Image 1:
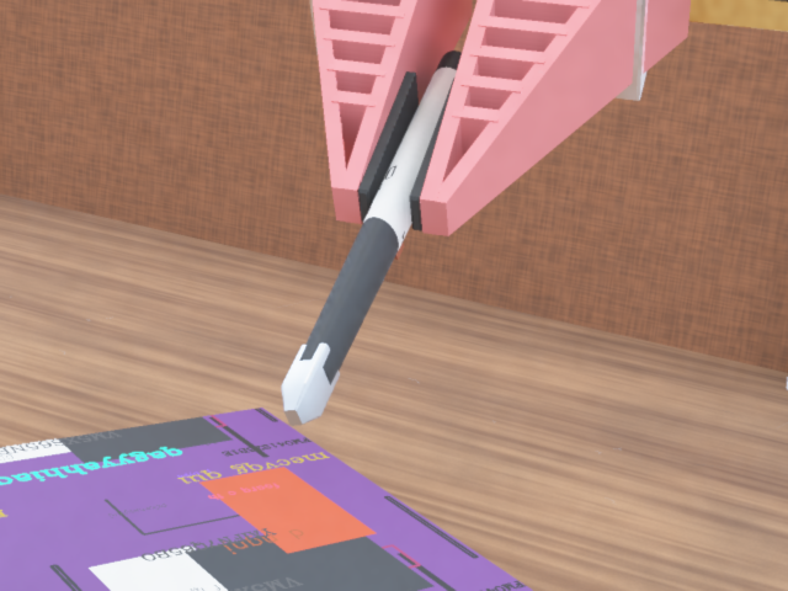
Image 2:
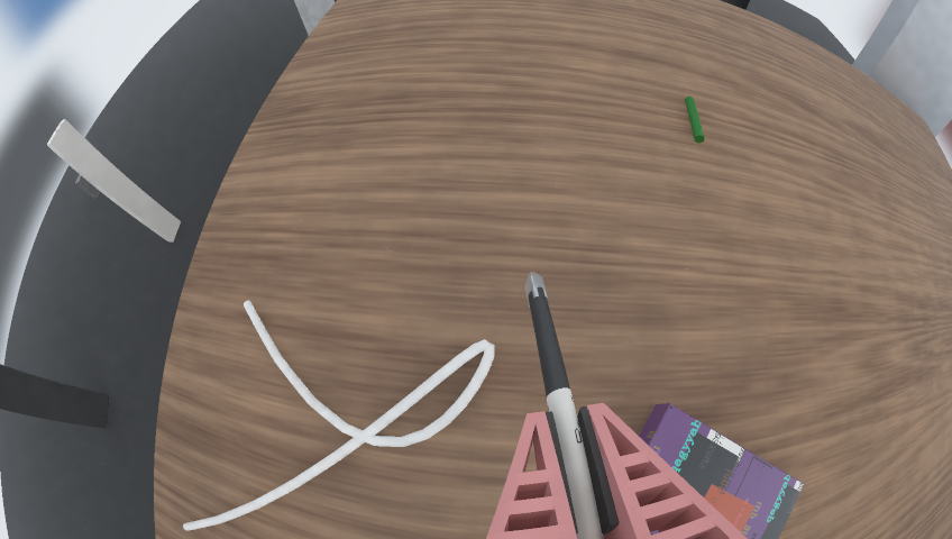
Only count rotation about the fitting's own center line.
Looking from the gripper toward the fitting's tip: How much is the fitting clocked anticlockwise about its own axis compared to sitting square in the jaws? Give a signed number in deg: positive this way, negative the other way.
-17

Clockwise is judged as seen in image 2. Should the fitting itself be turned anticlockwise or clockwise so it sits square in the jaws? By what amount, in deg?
Anticlockwise, 17 deg
